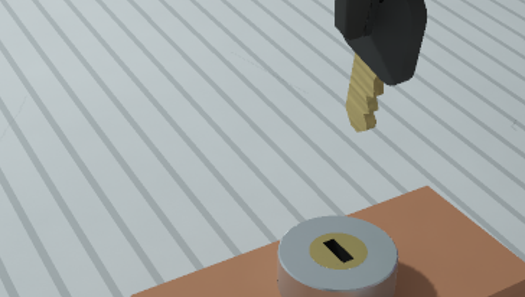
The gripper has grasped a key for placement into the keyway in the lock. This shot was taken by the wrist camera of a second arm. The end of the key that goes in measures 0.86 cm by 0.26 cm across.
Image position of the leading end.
x=358, y=127

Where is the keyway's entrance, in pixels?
x=338, y=250

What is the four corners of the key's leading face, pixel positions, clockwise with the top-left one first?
x=350, y=125, x=360, y=121, x=366, y=128, x=357, y=132

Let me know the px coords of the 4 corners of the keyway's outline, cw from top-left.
x=322, y=242, x=333, y=238, x=354, y=258, x=343, y=263

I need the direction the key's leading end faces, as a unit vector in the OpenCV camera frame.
[-0.12, 0.65, 0.75]

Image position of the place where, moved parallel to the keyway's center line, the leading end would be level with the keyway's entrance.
x=349, y=257

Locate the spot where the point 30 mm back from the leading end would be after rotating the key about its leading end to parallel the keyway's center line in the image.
x=367, y=1

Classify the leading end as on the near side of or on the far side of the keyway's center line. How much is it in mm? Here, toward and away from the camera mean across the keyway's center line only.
near side, 2.4 mm

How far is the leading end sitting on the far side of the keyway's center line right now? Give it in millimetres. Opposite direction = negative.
-2.4

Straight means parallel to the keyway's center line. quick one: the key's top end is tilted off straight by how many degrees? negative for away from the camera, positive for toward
+13°

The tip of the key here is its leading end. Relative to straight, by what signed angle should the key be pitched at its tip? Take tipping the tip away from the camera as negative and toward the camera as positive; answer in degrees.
+13°

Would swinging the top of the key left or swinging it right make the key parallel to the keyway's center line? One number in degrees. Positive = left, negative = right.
5
